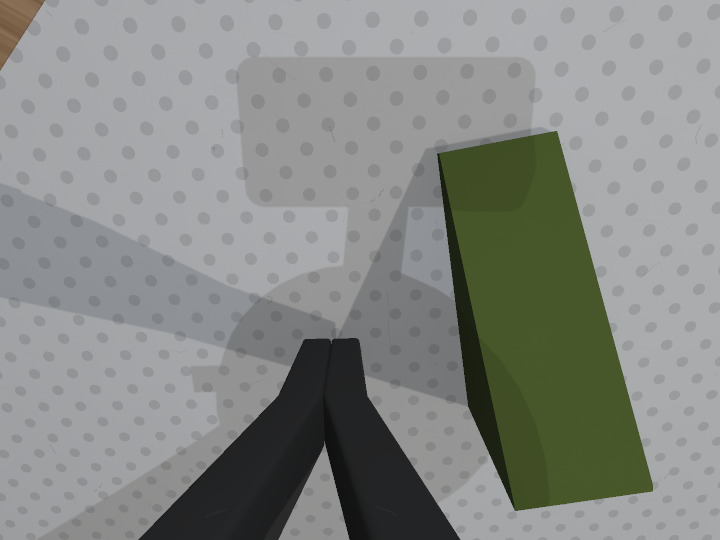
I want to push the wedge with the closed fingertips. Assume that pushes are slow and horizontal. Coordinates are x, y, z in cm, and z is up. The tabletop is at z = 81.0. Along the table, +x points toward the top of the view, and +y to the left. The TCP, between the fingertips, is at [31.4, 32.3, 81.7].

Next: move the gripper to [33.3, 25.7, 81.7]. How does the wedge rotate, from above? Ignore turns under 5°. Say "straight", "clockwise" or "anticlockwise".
clockwise

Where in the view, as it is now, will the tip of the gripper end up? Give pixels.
[543, 305]

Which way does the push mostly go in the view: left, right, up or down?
right

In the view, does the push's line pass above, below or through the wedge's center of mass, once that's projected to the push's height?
Above it

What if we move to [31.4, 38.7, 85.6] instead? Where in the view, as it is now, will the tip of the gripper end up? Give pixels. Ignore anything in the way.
[33, 449]

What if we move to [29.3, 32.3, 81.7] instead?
[333, 415]

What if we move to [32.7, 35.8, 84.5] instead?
[179, 369]

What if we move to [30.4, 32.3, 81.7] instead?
[332, 388]

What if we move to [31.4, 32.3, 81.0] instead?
[333, 351]
